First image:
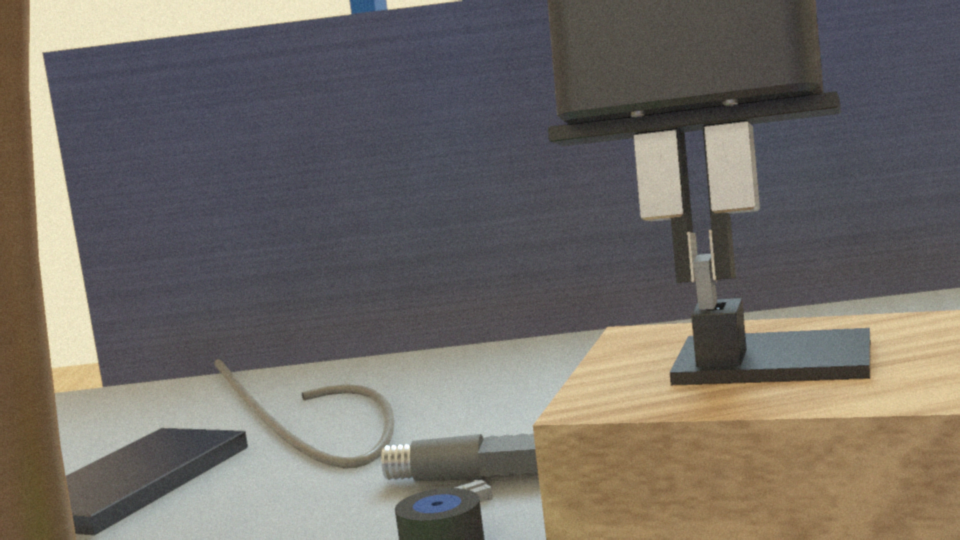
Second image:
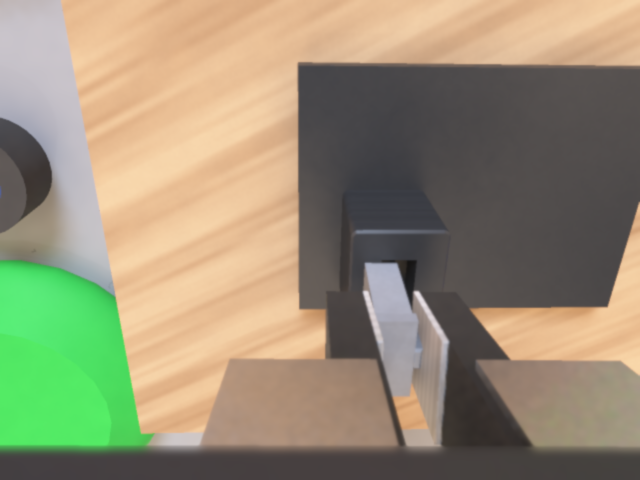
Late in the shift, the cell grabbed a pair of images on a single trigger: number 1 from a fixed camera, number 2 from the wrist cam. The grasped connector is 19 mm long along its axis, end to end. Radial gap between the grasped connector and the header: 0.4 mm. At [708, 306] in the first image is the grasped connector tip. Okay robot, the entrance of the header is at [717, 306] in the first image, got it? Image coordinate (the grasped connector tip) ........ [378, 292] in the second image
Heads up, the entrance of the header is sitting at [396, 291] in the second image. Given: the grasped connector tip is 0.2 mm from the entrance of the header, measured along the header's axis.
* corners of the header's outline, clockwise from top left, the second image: [381, 259], [417, 259], [410, 320], [377, 321]
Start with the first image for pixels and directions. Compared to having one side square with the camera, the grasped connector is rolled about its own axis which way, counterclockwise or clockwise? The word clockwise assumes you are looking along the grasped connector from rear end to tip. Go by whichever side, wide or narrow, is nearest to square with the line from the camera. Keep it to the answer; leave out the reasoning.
clockwise
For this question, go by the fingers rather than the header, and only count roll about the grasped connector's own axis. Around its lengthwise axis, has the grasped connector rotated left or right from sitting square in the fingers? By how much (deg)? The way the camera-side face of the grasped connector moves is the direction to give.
0°
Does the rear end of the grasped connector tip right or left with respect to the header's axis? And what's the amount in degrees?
1° left
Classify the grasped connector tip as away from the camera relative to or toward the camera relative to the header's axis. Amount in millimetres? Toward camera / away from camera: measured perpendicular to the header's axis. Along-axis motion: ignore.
0.4 mm away
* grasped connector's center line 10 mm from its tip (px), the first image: [705, 280]
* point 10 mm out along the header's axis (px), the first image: [714, 280]
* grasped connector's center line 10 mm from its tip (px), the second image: [385, 324]
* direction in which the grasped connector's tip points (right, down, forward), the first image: [0.14, 0.97, 0.17]
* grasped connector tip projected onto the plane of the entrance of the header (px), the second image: [378, 291]
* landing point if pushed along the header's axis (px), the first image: [708, 306]
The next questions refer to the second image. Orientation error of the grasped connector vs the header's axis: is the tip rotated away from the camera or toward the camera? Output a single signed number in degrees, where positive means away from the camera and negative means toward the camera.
0
